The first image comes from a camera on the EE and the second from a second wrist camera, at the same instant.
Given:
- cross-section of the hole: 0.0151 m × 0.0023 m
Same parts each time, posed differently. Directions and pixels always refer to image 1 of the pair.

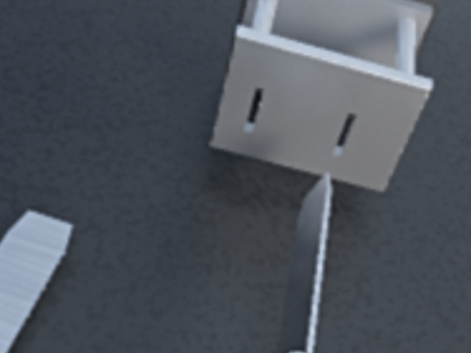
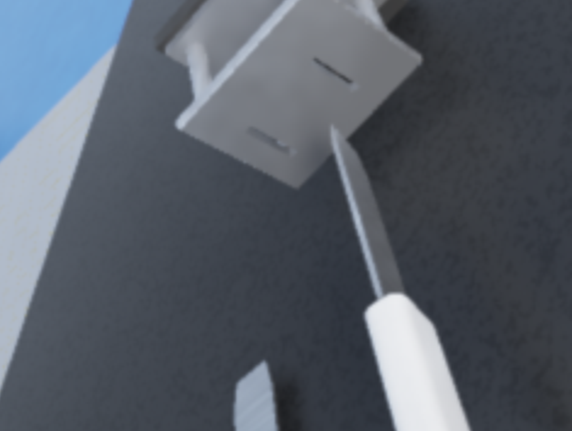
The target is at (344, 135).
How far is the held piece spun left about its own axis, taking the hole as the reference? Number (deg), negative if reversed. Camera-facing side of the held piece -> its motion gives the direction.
-17
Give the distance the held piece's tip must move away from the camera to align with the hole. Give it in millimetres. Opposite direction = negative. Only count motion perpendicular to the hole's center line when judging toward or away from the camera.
-1

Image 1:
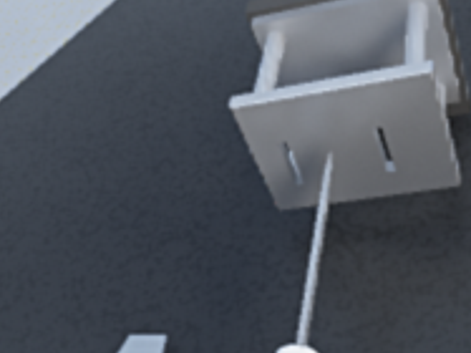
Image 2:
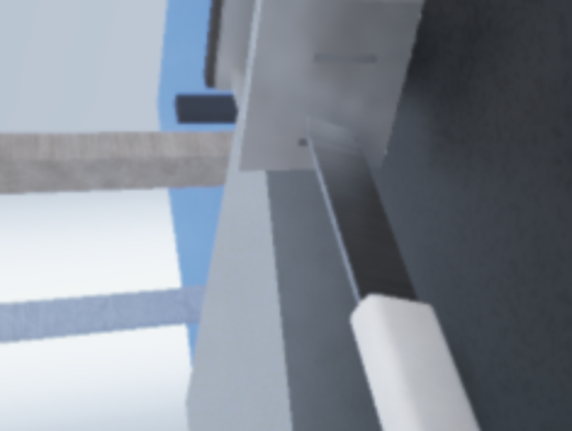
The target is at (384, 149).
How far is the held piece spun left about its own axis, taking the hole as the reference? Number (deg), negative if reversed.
-19
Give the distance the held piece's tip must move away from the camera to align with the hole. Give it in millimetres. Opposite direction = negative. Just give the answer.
0

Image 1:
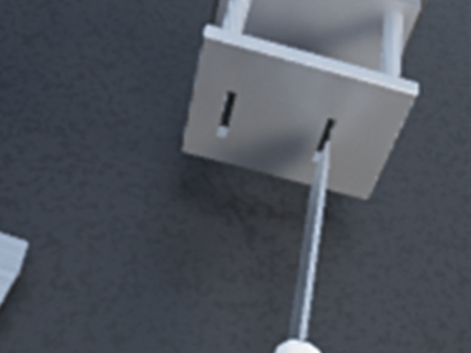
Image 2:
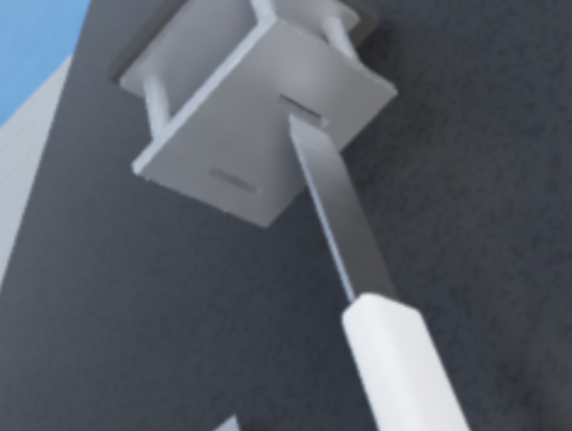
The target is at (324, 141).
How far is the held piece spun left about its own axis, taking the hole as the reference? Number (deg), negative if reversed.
0
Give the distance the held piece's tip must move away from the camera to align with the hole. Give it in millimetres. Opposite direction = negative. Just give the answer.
0

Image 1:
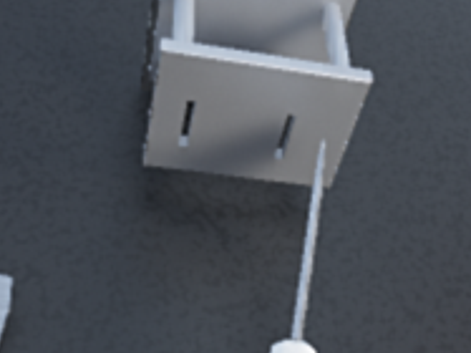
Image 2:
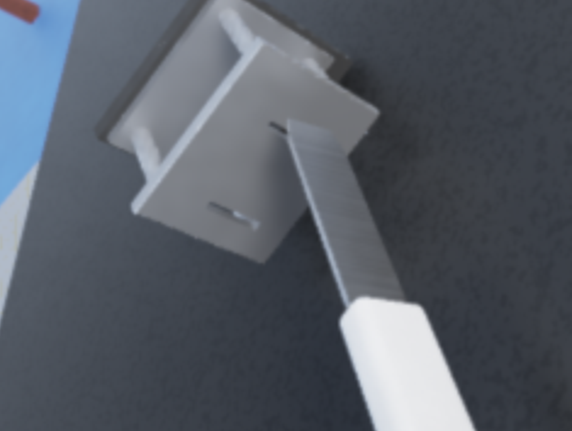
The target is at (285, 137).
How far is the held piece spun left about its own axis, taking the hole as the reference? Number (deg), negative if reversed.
13
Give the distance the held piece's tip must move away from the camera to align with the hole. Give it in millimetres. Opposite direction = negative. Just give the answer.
3
